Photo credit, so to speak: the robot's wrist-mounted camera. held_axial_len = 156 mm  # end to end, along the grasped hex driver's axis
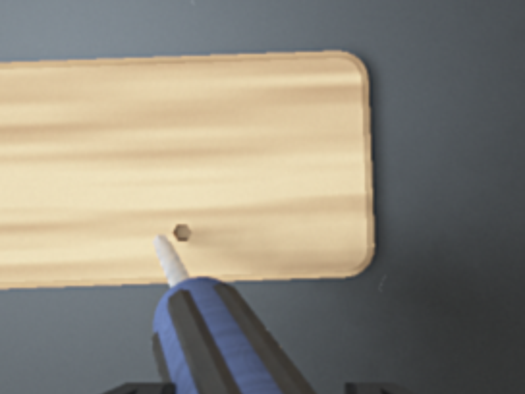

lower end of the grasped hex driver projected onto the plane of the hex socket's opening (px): (168, 235)

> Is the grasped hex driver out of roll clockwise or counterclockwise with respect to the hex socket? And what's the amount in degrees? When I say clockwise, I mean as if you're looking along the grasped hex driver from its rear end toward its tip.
Unclear from this view: probably between 11° clockwise and 17° counterclockwise. I'd look again from closer, or from another side.

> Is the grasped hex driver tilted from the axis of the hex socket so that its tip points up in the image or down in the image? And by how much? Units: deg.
0°
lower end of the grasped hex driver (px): (161, 241)
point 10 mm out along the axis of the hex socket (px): (176, 238)
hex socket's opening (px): (182, 232)

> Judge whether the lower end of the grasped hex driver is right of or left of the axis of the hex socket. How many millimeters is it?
3 mm left
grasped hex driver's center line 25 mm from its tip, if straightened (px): (141, 260)

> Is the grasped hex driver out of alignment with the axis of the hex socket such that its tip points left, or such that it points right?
left

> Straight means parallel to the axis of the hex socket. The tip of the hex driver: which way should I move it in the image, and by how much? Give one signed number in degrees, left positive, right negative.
-10°
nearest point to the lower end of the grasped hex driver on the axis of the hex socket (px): (176, 239)
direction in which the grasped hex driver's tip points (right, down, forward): [-0.18, 0.03, 0.98]
